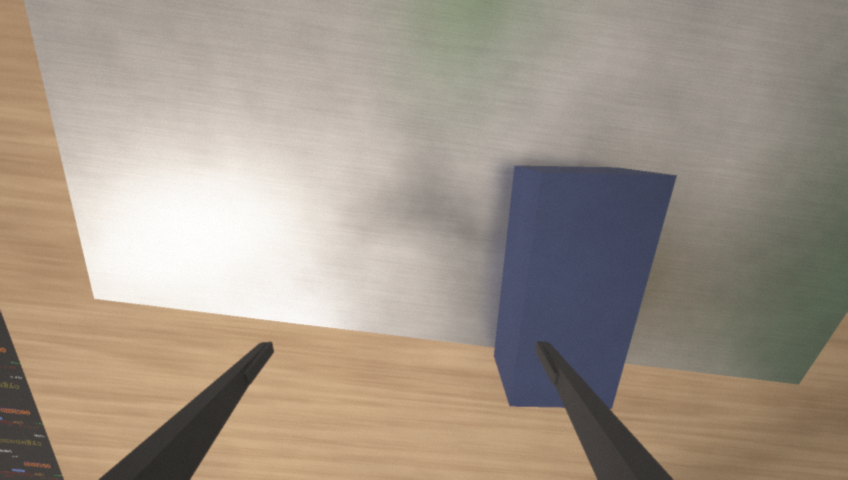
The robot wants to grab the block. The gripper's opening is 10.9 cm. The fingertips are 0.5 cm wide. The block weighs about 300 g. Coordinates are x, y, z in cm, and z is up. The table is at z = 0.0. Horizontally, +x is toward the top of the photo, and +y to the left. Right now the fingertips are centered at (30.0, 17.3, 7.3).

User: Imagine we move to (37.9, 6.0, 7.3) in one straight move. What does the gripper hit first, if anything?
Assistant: Nothing

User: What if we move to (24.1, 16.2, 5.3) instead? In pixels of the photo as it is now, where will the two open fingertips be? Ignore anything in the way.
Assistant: (329, 414) and (531, 414)

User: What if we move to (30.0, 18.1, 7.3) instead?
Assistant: (254, 346) and (515, 346)

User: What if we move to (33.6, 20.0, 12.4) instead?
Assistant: (6, 365) and (510, 365)

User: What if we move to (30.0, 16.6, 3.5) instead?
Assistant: (321, 300) and (524, 299)
